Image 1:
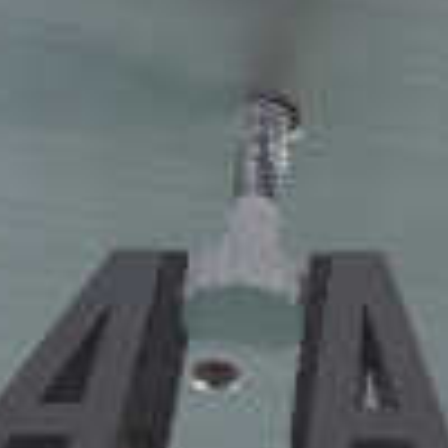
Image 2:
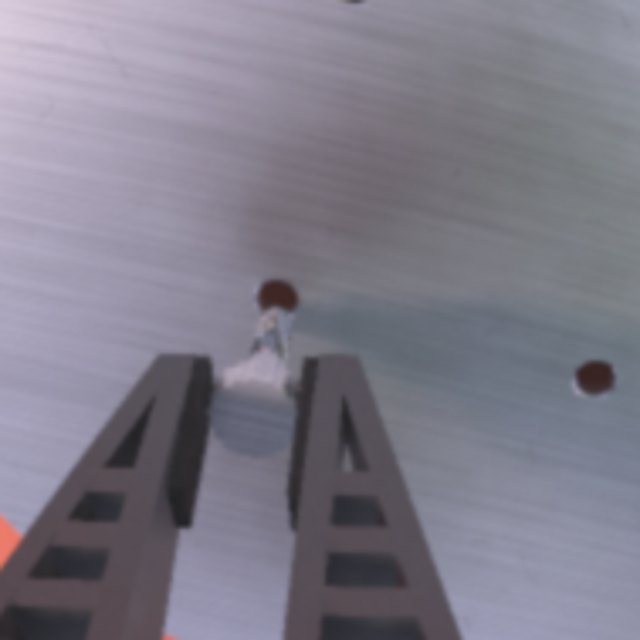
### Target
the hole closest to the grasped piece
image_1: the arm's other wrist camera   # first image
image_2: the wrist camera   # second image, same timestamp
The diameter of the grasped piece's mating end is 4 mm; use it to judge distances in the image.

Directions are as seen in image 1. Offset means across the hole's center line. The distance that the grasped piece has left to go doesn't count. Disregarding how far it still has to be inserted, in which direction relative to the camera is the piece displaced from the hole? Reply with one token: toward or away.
toward

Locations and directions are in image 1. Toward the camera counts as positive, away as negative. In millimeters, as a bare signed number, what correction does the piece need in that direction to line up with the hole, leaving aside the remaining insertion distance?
-2

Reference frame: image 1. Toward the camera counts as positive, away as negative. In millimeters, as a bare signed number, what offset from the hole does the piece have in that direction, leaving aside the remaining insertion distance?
2
